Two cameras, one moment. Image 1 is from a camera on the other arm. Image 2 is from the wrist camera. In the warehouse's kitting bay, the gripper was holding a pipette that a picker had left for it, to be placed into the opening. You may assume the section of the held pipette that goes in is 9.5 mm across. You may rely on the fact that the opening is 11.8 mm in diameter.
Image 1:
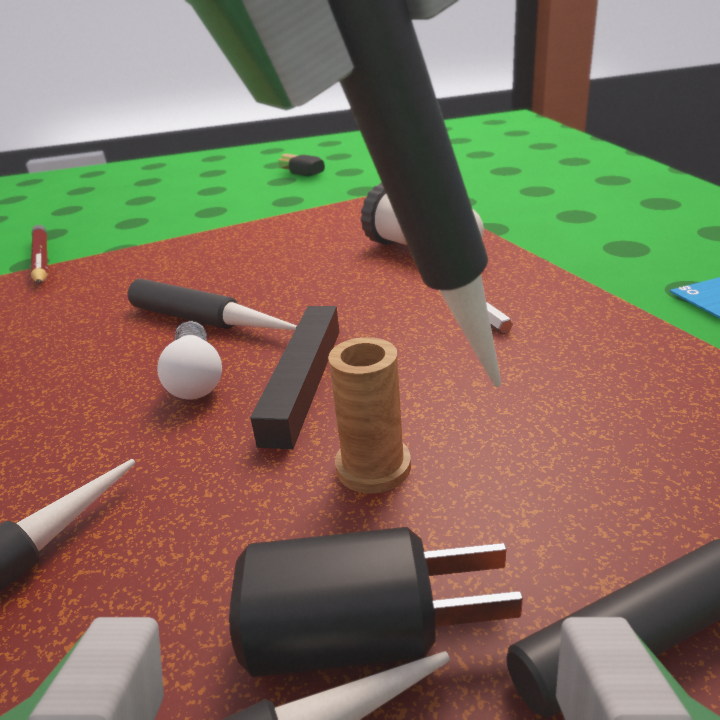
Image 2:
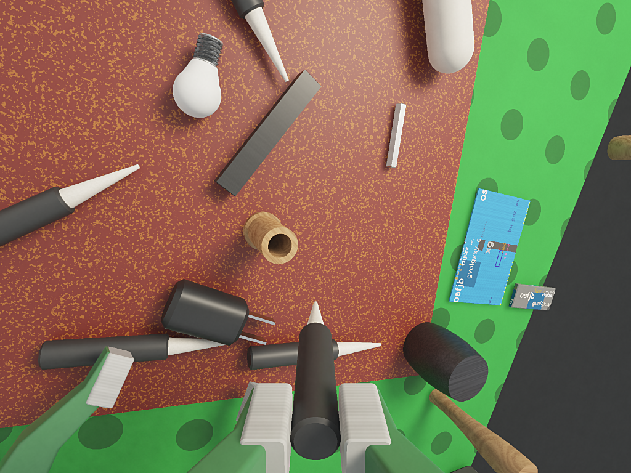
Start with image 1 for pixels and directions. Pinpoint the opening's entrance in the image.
[362, 354]
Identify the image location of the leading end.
[497, 383]
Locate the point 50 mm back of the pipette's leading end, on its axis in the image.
[431, 205]
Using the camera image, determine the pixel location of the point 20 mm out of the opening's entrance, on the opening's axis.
[356, 284]
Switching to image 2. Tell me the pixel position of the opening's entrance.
[280, 245]
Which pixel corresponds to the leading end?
[315, 303]
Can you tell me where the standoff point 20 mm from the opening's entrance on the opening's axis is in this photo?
[292, 256]
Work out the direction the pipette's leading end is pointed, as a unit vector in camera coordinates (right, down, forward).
[0.00, -0.22, 0.98]
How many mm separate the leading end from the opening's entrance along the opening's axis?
0.5 mm
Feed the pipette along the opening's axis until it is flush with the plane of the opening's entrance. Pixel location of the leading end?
[315, 302]
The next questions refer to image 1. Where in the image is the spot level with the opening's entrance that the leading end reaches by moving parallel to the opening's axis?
[497, 385]
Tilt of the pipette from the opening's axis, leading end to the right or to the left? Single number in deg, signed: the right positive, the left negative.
17
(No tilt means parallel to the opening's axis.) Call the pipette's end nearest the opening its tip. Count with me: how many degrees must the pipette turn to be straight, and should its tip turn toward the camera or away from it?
12 degrees, toward the camera.
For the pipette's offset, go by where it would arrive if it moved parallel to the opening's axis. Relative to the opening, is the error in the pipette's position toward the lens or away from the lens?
Toward the lens
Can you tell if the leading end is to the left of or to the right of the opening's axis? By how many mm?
right, 32.8 mm
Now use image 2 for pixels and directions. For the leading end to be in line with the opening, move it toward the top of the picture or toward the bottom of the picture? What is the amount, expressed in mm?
up, 31.8 mm
